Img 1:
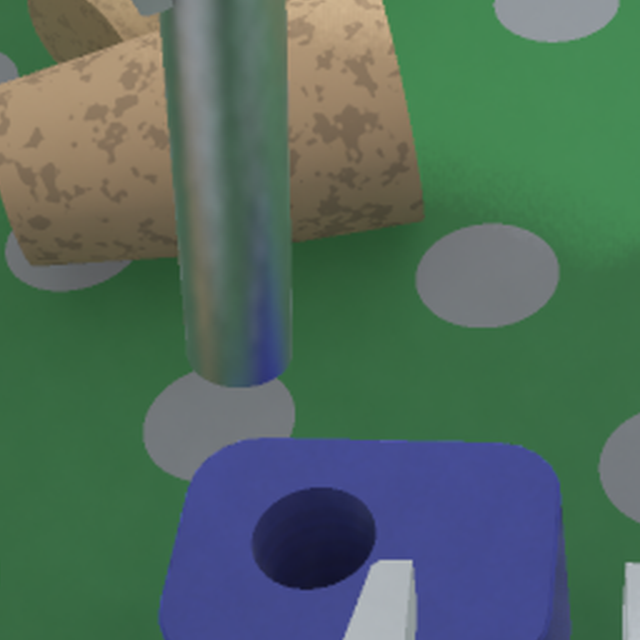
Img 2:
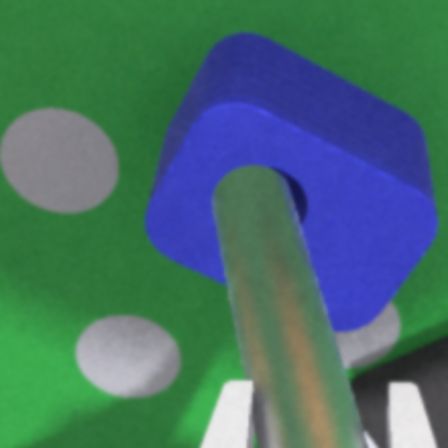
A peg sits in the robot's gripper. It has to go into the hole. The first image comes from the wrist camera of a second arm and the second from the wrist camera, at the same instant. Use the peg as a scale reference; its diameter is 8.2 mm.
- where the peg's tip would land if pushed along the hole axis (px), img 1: x=272, y=463
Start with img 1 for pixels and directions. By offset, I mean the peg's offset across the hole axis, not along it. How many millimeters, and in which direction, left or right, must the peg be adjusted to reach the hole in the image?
1.6 mm, right
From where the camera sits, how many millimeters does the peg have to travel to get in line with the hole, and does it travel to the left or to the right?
1.6 mm, to the right
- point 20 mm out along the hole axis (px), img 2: x=254, y=303
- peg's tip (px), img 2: x=251, y=199
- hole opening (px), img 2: x=263, y=205
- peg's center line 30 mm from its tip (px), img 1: x=223, y=21
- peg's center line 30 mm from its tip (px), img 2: x=294, y=375
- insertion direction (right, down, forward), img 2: [-0.01, -0.60, 0.80]
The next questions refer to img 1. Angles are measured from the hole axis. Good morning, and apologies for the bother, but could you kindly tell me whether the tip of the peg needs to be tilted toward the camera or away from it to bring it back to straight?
Away
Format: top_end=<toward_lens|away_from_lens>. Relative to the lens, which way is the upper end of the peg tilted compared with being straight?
top_end=away_from_lens
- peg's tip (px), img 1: x=240, y=354
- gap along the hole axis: 14.0 mm
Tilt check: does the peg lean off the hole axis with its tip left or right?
left
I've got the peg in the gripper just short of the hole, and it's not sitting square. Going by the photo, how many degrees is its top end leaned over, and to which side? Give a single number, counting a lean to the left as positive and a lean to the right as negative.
-9.8°
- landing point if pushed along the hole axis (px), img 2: x=257, y=136
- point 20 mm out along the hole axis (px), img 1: x=268, y=378
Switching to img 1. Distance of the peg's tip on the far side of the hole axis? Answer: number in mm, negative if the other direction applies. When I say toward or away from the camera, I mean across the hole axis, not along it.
8.7
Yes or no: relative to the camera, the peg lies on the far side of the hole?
Yes
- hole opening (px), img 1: x=313, y=537
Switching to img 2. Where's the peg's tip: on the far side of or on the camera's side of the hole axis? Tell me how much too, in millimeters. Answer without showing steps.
camera's side, 8.7 mm
